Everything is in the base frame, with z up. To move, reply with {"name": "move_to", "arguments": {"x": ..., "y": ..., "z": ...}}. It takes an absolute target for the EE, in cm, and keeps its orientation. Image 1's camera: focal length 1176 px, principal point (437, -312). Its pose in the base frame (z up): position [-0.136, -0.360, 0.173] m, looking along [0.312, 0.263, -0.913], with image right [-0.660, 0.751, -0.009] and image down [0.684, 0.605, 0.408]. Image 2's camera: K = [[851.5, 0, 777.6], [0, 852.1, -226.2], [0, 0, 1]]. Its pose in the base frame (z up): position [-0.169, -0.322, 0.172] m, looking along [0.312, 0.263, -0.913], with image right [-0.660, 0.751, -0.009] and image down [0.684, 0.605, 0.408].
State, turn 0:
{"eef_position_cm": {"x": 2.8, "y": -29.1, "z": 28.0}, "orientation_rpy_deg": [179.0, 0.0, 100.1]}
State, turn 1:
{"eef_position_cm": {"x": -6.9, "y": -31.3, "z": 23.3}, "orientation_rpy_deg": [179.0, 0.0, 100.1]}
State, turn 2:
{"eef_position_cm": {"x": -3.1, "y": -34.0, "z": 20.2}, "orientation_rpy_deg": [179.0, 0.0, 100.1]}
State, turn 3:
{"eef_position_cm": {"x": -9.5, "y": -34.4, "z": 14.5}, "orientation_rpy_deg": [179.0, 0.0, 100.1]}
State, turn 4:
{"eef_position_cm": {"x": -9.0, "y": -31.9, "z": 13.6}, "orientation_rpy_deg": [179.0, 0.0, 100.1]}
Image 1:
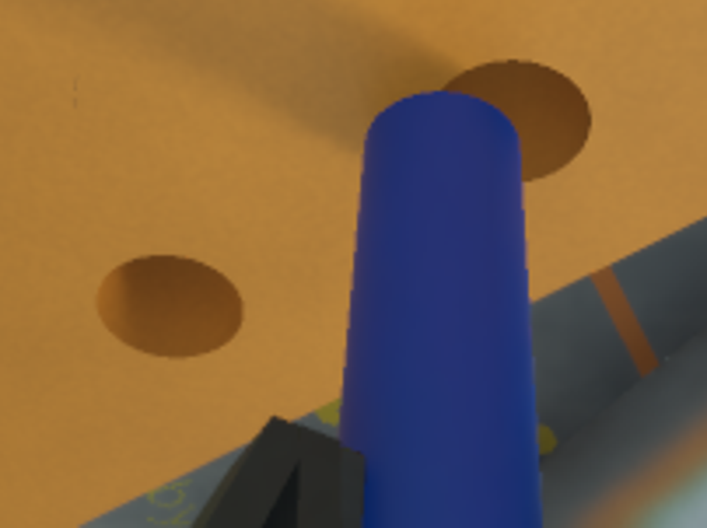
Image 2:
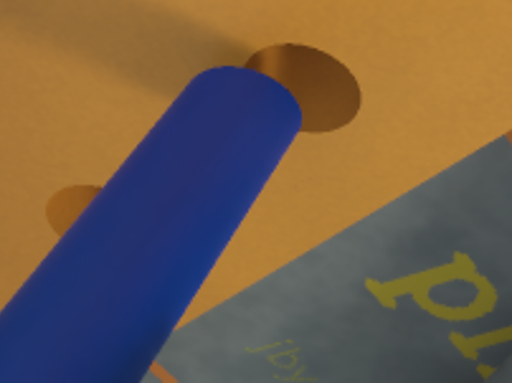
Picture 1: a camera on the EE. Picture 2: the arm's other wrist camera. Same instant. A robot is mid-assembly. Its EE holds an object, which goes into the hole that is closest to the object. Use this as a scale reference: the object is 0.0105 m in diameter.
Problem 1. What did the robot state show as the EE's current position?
{"x": -9.0, "y": -31.9, "z": 13.6}
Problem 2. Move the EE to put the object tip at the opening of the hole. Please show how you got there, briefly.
Now at {"x": -9.0, "y": -31.9, "z": 13.6}
Move by {"x": -0.4, "y": 0.3, "z": -0.1}
x: -9.0 - 0.4 = -9.4
y: -31.9 + 0.3 = -31.6
z: 13.6 - 0.1 = 13.5
So: {"name": "move_to", "arguments": {"x": -9.4, "y": -31.6, "z": 13.5}}
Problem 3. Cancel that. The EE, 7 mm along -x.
{"name": "move_to", "arguments": {"x": -9.7, "y": -31.9, "z": 13.6}}
